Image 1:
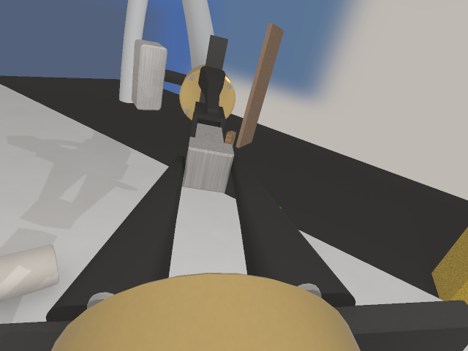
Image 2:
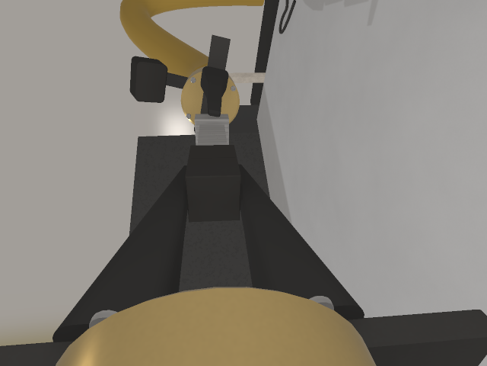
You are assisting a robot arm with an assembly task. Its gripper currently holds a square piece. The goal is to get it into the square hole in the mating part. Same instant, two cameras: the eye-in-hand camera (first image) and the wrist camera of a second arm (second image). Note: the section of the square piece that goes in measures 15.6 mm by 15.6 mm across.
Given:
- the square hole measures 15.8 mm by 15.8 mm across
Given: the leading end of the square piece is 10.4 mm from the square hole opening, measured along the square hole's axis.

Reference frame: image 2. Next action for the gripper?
It's lined up and straight, so push it straight in.
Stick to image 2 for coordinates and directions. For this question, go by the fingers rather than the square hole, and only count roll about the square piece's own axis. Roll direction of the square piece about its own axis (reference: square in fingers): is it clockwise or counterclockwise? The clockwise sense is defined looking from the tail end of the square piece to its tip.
Clockwise
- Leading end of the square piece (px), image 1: [207, 136]
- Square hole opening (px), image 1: [207, 131]
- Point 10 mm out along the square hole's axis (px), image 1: [207, 136]
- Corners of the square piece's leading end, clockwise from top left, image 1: [197, 123], [221, 127], [216, 149], [193, 145]
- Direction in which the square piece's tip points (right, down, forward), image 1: [-0.08, -0.48, 0.87]
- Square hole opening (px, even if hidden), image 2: [212, 164]
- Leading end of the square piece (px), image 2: [212, 156]
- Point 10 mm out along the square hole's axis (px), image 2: [212, 157]
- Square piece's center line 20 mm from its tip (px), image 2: [212, 143]
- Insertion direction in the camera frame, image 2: [0.10, 0.47, -0.88]
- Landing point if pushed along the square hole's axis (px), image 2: [213, 164]
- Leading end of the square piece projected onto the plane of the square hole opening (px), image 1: [207, 131]
